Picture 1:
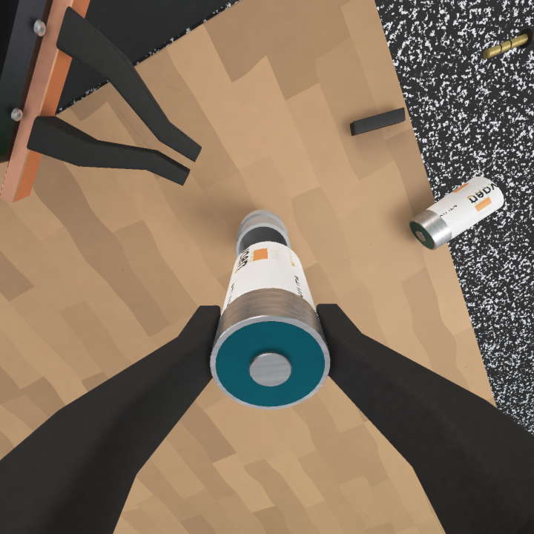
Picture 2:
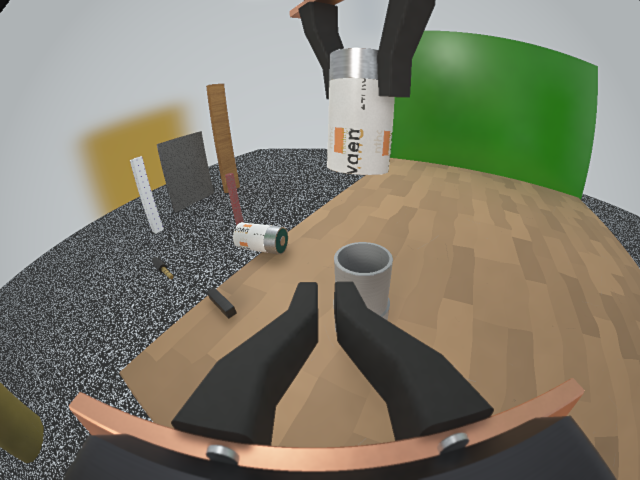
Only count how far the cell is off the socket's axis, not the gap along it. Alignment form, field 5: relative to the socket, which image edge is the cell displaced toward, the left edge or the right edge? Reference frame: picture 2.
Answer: Left edge
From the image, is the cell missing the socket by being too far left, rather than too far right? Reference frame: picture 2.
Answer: Yes
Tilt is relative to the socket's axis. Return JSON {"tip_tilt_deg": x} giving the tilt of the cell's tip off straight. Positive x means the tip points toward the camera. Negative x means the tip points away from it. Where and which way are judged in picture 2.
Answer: {"tip_tilt_deg": 3}
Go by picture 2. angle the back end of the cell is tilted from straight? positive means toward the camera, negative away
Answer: -3°
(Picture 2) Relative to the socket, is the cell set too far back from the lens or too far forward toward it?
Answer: Too far forward toward the lens, 1.3 mm.
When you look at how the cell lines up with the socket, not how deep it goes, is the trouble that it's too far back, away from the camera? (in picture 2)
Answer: No
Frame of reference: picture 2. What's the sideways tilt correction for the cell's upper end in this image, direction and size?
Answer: Left, 5°
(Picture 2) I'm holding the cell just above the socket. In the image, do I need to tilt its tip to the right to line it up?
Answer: Yes
